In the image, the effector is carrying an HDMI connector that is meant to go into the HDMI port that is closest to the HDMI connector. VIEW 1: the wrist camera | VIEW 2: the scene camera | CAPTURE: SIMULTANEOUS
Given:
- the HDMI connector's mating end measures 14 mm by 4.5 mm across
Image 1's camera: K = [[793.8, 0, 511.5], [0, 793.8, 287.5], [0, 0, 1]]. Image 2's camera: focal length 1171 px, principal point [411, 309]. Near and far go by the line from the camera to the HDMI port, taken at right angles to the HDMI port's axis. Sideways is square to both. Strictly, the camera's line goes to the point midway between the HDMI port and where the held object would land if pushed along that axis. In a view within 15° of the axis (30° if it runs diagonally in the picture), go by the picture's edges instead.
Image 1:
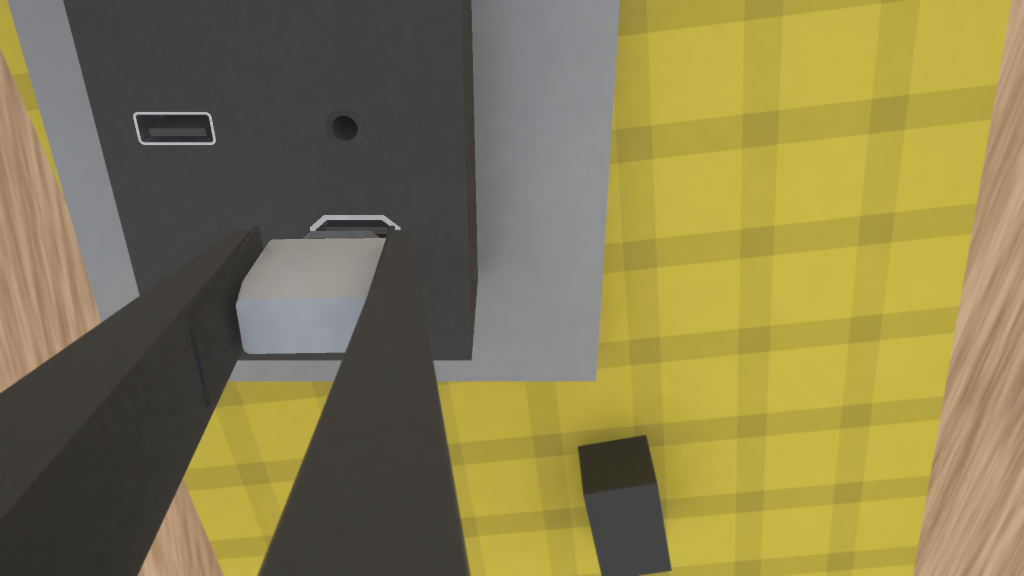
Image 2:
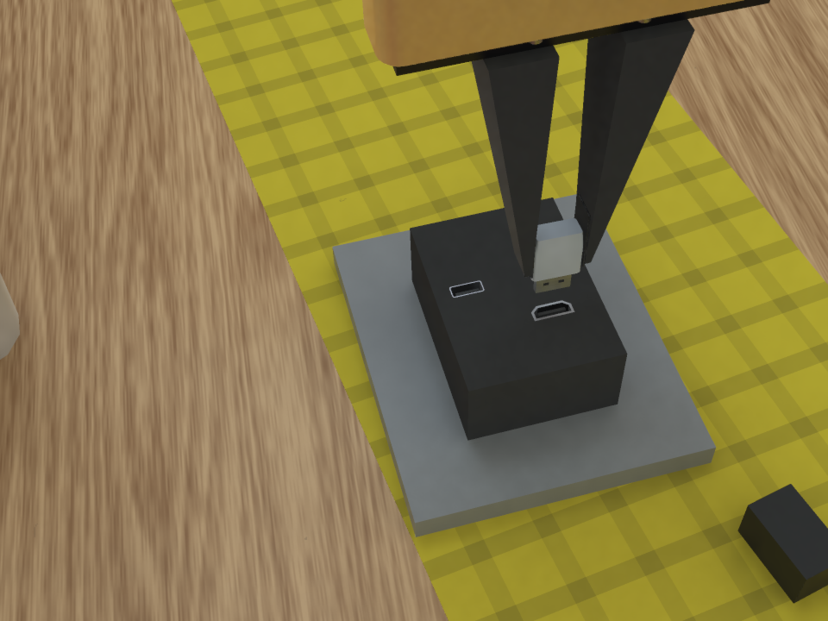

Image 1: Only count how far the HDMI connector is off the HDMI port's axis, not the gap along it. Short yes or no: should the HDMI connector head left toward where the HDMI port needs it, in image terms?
No

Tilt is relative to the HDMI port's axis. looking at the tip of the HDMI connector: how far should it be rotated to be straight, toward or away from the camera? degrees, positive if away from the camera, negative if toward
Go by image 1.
-4.2°

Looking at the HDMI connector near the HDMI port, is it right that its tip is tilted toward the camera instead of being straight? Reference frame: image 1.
No

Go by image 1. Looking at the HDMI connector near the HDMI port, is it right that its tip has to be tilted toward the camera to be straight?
Yes

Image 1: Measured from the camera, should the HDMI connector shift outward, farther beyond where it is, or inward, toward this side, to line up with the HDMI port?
Outward

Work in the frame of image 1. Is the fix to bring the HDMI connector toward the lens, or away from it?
Away from the lens, 2.8 mm.
